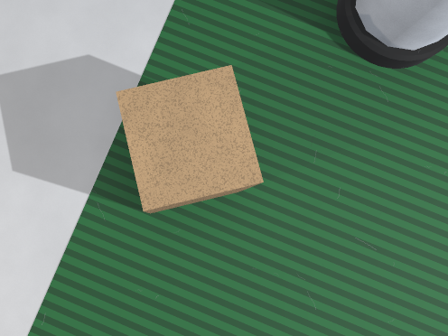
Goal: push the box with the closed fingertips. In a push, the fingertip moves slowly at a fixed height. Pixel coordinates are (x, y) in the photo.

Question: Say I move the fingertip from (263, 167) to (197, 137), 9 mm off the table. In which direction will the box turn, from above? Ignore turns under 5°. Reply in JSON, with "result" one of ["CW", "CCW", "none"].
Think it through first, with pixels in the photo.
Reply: In the photo, it goes mostly left.
The center of mass is at (185, 148). Projected to the push's height, it's at (183, 156).
The push's line passes above the center of mass.
Pushing left, above the center of mass, turns it counterclockwise.
Answer: {"result": "CCW"}
